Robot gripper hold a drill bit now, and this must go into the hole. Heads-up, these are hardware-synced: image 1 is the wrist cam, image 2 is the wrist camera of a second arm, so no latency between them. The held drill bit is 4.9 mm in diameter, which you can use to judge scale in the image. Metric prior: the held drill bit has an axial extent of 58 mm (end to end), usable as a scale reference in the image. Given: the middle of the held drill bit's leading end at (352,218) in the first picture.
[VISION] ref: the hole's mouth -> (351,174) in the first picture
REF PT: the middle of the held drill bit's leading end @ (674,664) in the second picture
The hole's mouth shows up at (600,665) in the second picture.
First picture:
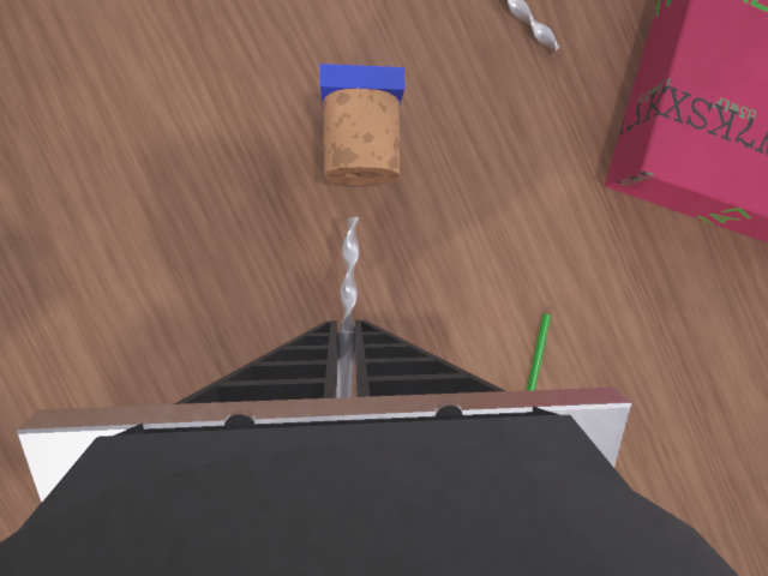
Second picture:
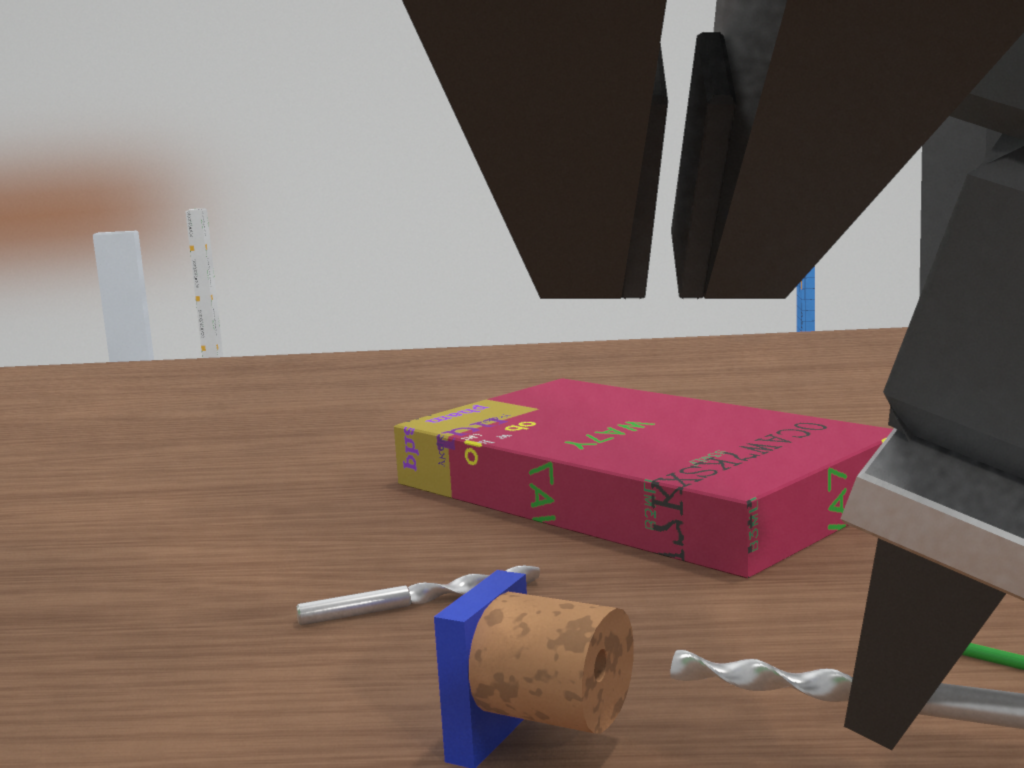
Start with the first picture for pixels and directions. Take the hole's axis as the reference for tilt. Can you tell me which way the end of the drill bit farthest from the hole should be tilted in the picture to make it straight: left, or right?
Right
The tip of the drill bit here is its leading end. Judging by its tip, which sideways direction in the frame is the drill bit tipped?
Right
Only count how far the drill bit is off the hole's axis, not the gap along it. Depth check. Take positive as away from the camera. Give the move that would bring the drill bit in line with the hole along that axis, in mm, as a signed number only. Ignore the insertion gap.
+2
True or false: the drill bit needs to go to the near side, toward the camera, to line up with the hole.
False
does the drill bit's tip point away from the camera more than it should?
yes
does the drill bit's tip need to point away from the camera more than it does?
no
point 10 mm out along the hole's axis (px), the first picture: (352,208)
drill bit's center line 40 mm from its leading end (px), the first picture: (345,359)
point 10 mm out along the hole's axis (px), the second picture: (656,675)
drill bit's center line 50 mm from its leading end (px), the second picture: (997,707)
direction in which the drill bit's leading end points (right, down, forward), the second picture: [-0.85, 0.00, 0.53]
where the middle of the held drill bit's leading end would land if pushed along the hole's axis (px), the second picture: (600,651)
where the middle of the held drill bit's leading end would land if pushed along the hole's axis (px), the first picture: (351,172)
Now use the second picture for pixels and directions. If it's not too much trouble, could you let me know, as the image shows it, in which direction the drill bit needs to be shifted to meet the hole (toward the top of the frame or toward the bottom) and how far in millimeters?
Toward the bottom of the frame, 2 mm
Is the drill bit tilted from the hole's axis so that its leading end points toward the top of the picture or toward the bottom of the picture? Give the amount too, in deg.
down, 2°
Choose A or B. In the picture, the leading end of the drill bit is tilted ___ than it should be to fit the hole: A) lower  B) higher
A
